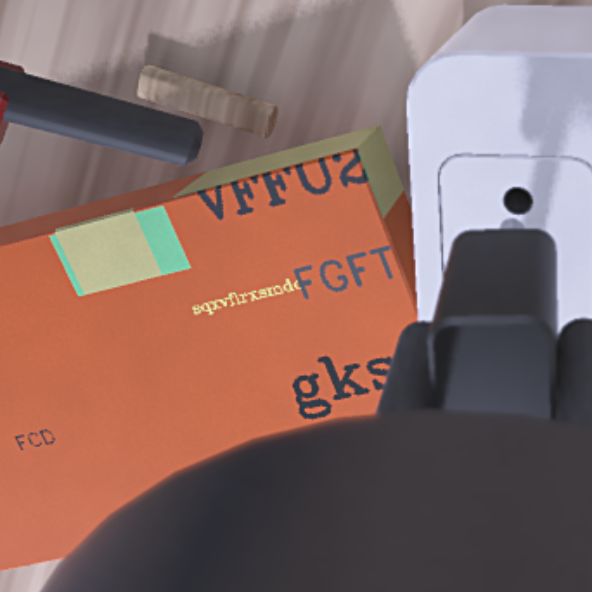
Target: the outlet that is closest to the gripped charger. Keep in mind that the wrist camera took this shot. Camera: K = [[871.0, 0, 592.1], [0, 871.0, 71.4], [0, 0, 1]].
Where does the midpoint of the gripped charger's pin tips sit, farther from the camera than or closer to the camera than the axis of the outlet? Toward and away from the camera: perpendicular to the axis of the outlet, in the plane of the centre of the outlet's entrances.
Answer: Farther
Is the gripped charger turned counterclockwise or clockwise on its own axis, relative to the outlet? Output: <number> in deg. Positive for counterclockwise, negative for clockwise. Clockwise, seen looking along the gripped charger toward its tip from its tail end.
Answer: 0
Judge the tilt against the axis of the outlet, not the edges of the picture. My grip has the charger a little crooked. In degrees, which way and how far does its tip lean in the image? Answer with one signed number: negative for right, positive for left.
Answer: 6°
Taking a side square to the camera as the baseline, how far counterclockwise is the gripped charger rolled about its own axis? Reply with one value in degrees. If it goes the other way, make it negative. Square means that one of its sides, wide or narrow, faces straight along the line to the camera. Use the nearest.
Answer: 7
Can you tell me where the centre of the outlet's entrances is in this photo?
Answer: (518, 247)
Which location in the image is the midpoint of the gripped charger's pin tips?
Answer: (513, 275)
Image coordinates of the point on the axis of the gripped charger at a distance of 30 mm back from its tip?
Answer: (501, 383)
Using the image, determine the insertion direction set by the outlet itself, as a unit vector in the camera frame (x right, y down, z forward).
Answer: [0.07, -0.26, 0.96]
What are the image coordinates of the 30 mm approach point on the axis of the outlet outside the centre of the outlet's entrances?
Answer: (488, 336)
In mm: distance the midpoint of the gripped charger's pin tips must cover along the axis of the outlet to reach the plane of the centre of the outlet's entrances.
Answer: 7 mm
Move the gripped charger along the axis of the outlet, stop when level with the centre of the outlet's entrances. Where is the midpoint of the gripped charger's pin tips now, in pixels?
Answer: (519, 257)
